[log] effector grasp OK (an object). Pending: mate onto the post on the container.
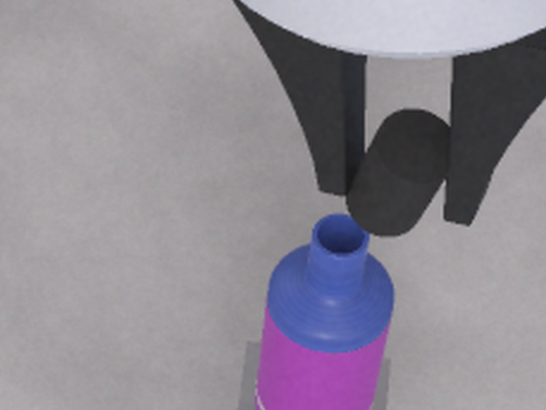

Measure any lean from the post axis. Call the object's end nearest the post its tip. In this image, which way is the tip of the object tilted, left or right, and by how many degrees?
Left, 9 degrees
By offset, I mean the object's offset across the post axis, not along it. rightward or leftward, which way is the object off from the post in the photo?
rightward
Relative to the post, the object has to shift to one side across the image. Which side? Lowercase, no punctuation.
left
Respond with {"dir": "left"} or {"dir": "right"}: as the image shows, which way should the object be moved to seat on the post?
{"dir": "left"}
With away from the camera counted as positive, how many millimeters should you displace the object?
0.9 mm
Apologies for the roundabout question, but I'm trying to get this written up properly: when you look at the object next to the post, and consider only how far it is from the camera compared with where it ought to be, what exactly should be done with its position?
Move it farther from the camera
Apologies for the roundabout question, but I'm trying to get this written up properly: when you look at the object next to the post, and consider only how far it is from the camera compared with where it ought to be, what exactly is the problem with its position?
It's too close to the camera
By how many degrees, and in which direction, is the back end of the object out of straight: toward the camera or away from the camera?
11°, toward the camera
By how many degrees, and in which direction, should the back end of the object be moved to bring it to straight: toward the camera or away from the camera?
11°, away from the camera
